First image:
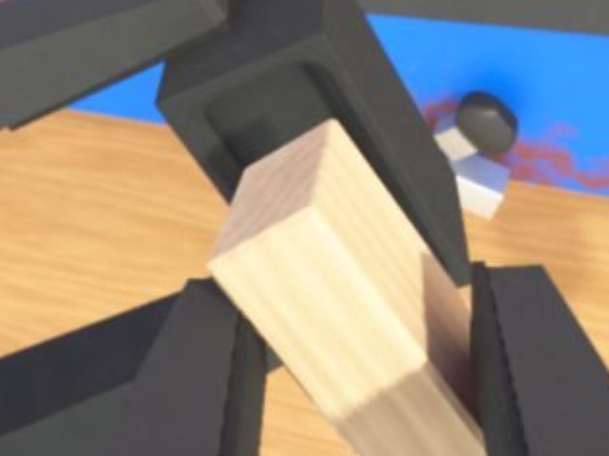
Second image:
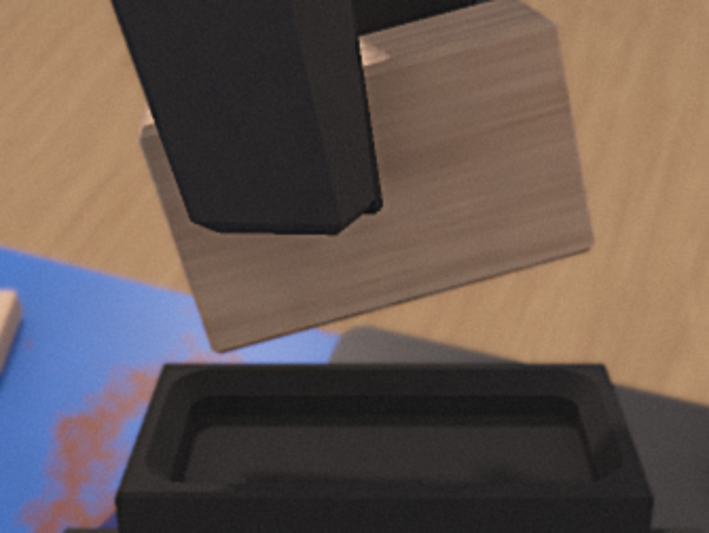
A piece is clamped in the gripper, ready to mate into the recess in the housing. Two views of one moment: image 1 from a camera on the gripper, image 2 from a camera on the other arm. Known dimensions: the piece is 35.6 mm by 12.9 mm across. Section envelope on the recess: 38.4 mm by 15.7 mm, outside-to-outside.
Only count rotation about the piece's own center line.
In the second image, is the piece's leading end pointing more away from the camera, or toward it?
Away

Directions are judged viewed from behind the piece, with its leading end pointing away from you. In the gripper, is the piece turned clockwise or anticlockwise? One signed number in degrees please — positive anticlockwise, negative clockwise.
31.6

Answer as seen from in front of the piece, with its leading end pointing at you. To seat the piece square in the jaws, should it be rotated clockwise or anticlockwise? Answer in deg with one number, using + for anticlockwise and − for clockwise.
31.6

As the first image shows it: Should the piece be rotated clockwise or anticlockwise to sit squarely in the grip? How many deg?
Clockwise, 31.6 degrees

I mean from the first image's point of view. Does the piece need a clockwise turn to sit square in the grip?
Yes
